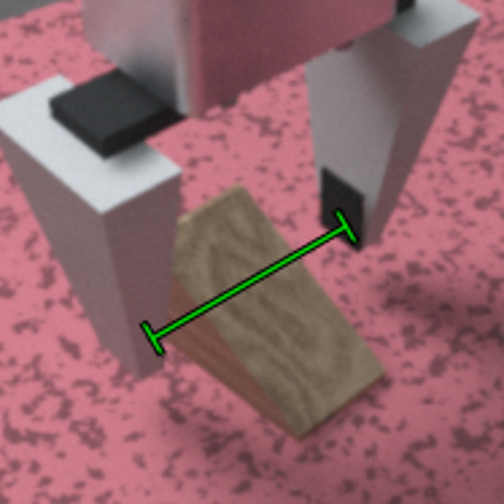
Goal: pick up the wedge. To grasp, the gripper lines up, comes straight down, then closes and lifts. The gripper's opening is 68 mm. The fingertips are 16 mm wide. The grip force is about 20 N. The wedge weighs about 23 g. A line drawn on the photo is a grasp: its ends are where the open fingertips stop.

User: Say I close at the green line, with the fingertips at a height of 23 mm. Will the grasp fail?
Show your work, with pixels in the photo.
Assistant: Open fingertips: (152, 338) and (345, 226)
Way in: clear.
The fingers overlap it by 5 mm from their tips.
Width at the pads: 34 mm
Once gripped, the pads press on it about 5° from head-on.
Weight: about 23 g
Center of mass: (247, 309), 3 mm horizontally from the middle of where it's gripped
The pads can hold that.
Answer: No.
